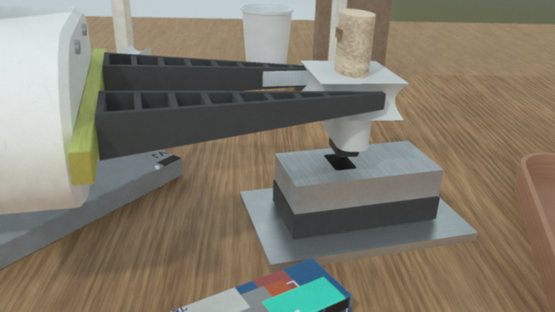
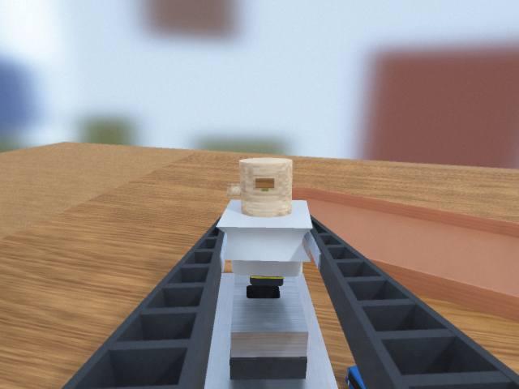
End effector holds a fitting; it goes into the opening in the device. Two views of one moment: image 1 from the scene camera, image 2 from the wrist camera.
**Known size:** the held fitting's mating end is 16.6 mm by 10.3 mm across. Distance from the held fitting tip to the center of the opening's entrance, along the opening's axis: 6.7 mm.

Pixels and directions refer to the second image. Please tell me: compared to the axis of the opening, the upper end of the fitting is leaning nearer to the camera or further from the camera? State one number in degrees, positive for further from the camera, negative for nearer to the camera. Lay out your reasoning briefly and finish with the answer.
If it were straight, the fitting would be seen about 55° from end-on
It's seen about 57° from end-on
Its upper end leans 57 - 55 = 2° further from the camera, so its lower end points nearer to the camera
Answer: 2
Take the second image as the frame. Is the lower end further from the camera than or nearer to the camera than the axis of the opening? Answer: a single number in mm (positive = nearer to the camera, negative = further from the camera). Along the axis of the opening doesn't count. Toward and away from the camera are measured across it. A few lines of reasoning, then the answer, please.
The second image: lower end at (267, 280), opening at (263, 291)
The first image: lower end at (343, 150), opening at (339, 161)
Let g be the gap along the axis, d the offset away from the second image's camera, and s the offset to the right in the second image
s ≈ 1.8 mm
In the second image it looks 5.6 mm out along the axis: 0.8 g + 0.6 d = 5.6
In the first image it looks 1.1 mm across the axis (right is positive): 0.94 d + 0.34 s = 1.1
Solving: g = 6.6 mm, d = 0.5 mm
Answer: -0.5
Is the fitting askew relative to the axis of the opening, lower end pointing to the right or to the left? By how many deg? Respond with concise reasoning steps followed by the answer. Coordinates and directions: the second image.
Lower end at (267, 280)
50 mm back along its center line: (265, 184)
If it were straight, that would be at (270, 185)
The difference has a component of 4.7 px to the left
At about 2.21 px/mm, that's 4.7 / 2.21 = 2.1 mm
Its upper end leans asin(2.1 / 50) = 2° that way, so its lower end points to the right
Answer: Right, 2 degrees
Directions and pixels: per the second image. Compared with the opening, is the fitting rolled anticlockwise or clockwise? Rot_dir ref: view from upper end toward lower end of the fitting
Clockwise
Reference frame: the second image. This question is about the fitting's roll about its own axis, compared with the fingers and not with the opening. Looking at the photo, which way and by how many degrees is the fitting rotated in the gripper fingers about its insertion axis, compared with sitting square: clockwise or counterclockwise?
clockwise, 6°
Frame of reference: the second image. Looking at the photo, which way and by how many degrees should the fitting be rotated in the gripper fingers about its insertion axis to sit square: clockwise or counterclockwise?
counterclockwise, 6°
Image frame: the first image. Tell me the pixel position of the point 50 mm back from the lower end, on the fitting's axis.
(354, 39)
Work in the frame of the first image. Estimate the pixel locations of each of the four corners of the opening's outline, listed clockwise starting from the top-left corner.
(322, 154), (343, 152), (357, 168), (335, 170)
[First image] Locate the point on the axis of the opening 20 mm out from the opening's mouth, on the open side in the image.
(343, 121)
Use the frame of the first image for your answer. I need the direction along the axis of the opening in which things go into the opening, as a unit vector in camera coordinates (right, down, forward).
[-0.03, 0.90, 0.44]
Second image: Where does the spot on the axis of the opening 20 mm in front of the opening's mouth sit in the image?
(264, 257)
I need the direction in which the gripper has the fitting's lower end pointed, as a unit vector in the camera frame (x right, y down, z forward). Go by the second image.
[0.02, 0.96, 0.29]
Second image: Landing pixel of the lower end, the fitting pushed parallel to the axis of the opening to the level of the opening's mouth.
(266, 291)
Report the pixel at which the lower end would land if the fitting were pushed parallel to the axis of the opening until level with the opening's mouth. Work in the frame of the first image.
(342, 163)
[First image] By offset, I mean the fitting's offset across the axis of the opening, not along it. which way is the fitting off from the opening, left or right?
right
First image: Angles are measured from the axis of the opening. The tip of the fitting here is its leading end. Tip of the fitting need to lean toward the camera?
No
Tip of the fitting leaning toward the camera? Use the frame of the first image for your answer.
Yes
